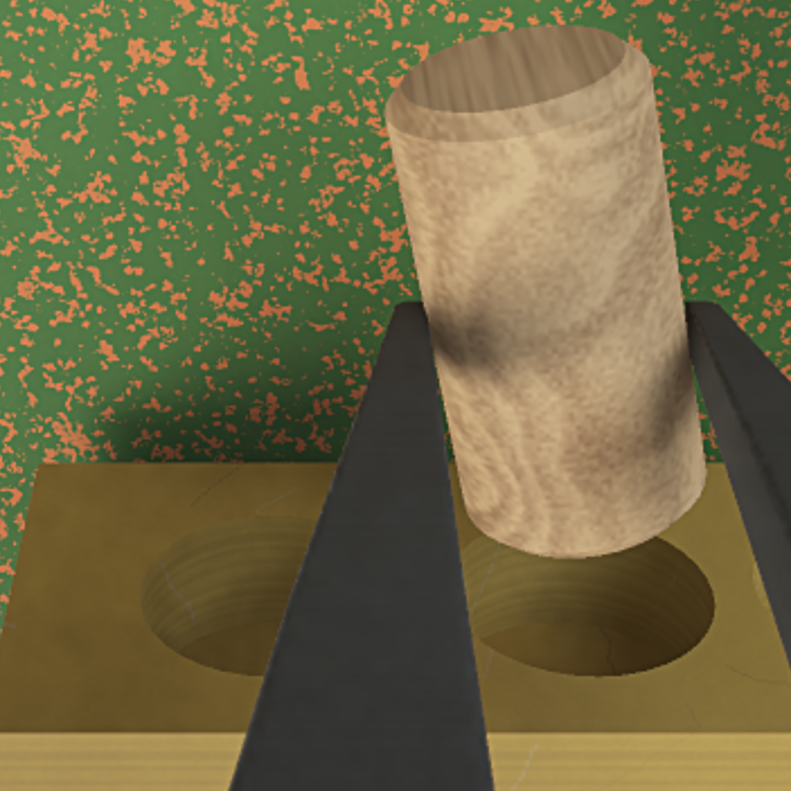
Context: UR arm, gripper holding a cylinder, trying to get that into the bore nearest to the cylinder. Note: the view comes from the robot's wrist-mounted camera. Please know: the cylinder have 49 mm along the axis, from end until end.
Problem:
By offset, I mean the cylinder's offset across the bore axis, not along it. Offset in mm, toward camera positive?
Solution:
-0.9 mm
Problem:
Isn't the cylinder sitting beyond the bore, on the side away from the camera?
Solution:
Yes
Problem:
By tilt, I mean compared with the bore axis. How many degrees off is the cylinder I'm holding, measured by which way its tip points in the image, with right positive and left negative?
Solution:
12°
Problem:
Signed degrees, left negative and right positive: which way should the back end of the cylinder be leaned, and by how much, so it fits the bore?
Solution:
+12°
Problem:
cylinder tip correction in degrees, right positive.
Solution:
-12
